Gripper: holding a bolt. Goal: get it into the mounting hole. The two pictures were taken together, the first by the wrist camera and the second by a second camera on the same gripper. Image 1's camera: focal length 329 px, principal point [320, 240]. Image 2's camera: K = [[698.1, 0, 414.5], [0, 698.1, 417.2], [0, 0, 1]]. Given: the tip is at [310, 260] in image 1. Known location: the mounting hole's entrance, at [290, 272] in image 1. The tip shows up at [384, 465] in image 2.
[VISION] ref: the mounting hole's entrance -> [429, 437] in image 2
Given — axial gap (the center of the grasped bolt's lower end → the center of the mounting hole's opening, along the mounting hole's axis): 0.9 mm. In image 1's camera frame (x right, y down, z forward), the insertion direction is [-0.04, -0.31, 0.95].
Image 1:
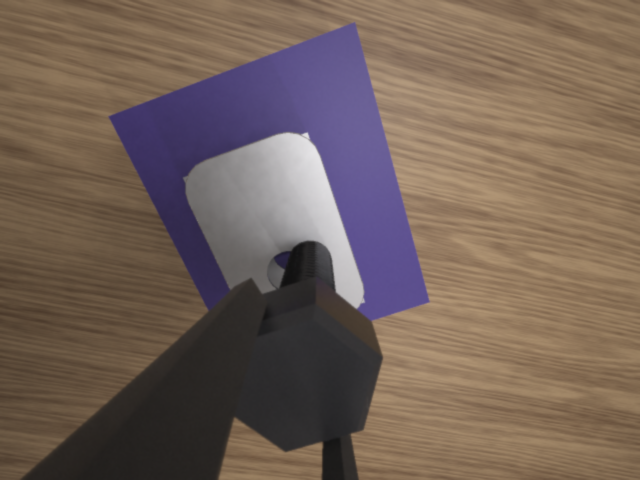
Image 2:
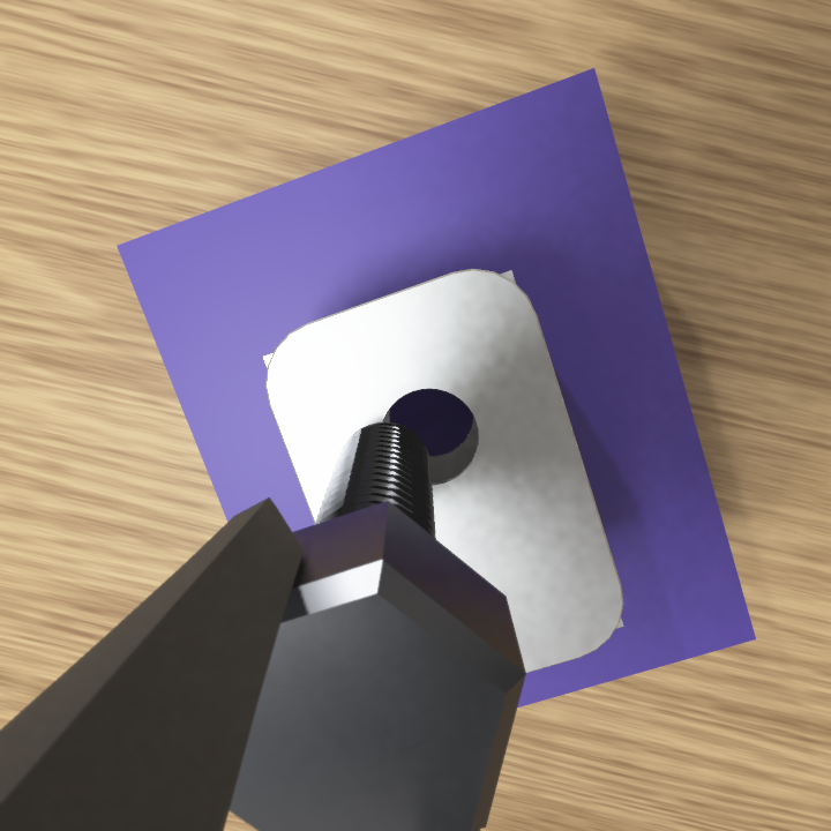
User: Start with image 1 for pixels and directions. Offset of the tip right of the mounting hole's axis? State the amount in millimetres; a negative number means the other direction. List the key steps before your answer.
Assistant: Tip at [310, 260], mounting hole at [290, 272]
Gap along the axis ≈ 0.9 mm
Pushed straight in, it lands at [310, 260]
Its miss has a component of 19.9 px right
Scale that way ≈ 2.2 px/mm
Offset = 19.9 / 2.2 = 9.0 mm
=> 9.0
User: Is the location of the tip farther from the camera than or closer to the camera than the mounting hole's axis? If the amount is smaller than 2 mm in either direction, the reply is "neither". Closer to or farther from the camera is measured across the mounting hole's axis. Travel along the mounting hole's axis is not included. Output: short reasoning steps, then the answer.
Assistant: Tip at [310, 260], mounting hole at [290, 272]
Gap along the axis ≈ 0.9 mm
Pushed straight in, it lands at [310, 260]
Its miss has a component of 13.2 px closer to the camera
Scale that way ≈ 2.04 px/mm
Offset = 13.2 / 2.04 = 6.5 mm
=> Closer
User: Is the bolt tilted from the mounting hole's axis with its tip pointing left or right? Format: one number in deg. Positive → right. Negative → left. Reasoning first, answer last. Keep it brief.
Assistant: Tip at [310, 260]
50 mm back along its center line: [305, 310]
If it were straight, that would be at [312, 320]
The difference has a component of 7.1 px left
At about 3.29 px/mm, that's 7.1 / 3.29 = 2.2 mm
Its rear end leans asin(2.2 / 50) = 3° that way, so its tip points right
=> 3
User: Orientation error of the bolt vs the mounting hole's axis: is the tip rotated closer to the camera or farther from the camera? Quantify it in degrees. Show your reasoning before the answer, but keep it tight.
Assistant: If it were straight, the bolt would be seen about 22° from end-on
It's seen about 18° from end-on
Its rear end leans 22 - 18 = 4° closer to the camera, so its tip points farther from the camera
=> Farther, 4 deg
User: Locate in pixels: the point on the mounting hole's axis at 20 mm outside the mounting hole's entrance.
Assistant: [287, 292]
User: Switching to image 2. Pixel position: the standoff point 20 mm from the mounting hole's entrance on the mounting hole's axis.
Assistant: [427, 459]
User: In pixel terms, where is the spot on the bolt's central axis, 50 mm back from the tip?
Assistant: [370, 572]
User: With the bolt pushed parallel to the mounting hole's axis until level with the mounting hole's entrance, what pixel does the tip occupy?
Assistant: [385, 464]
